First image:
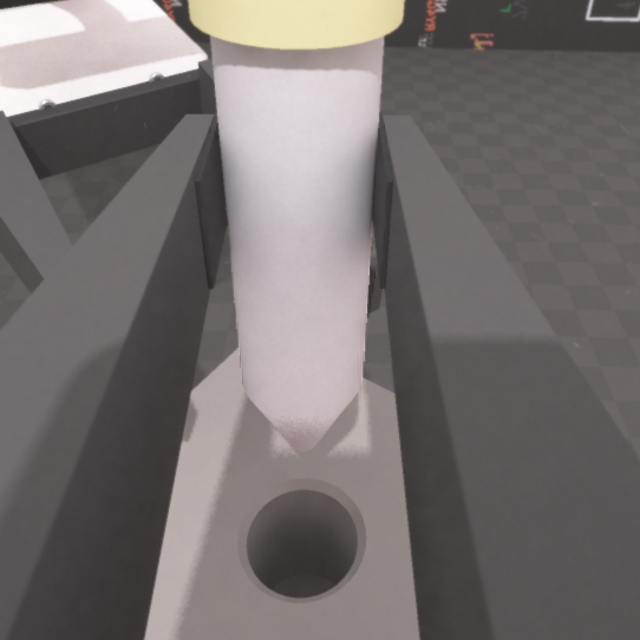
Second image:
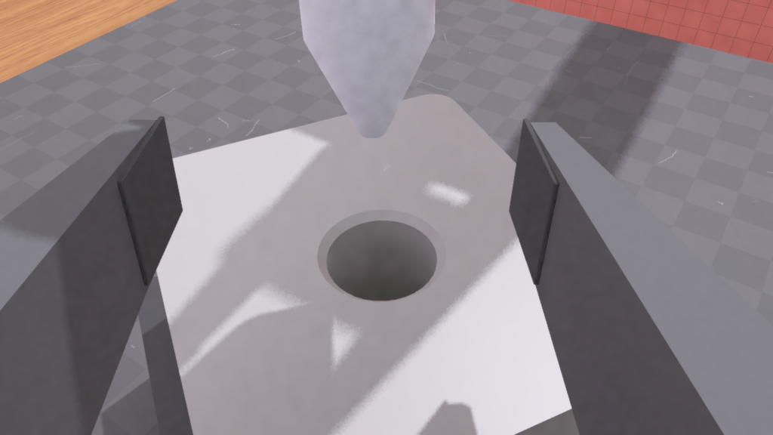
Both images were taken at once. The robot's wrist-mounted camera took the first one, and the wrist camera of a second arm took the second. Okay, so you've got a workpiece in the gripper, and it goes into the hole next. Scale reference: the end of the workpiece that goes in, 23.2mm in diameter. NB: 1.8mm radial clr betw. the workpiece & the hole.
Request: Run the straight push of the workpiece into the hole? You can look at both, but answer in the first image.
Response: Yes. It's lined up and straight, so slide it straight in.
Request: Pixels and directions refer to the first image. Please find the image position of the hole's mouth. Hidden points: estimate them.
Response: (302, 535)
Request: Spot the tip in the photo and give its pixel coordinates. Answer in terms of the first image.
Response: (303, 439)
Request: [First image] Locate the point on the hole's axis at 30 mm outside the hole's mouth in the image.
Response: (300, 458)
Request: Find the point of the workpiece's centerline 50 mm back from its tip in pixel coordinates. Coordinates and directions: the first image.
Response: (300, 250)
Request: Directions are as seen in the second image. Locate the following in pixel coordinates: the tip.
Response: (372, 129)
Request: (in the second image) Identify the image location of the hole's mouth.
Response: (381, 252)
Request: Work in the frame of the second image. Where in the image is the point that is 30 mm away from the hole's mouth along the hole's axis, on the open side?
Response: (378, 151)
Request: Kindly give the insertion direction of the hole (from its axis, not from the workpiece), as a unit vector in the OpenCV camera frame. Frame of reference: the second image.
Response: [0.01, 0.74, 0.68]
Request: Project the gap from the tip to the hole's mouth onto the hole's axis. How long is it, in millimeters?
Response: 35 mm
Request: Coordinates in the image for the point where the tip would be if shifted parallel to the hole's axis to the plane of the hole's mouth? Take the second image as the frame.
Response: (377, 253)
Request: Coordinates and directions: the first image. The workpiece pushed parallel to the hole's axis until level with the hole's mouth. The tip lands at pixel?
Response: (305, 532)
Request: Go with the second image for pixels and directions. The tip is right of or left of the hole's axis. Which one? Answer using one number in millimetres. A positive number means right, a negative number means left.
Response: -1
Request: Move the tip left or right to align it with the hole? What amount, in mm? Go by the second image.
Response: Right, 1 mm
